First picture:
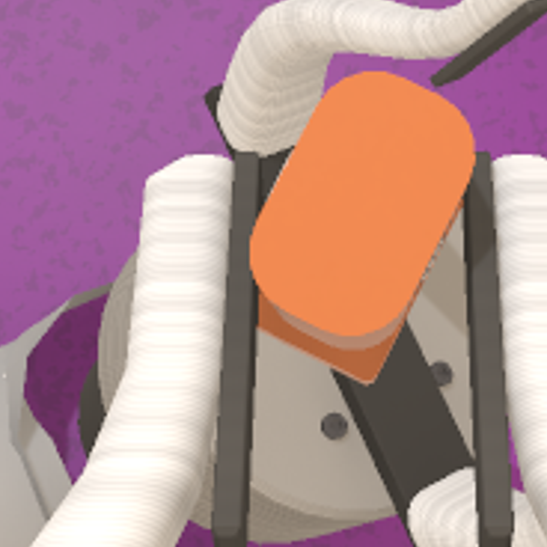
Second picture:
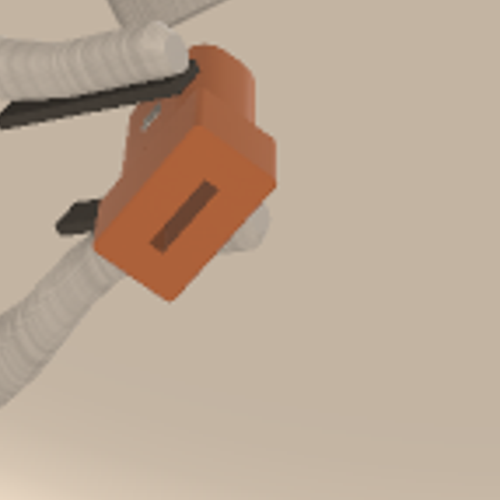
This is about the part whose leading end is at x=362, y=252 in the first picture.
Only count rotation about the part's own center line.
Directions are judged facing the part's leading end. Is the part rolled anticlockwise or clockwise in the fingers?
Anticlockwise
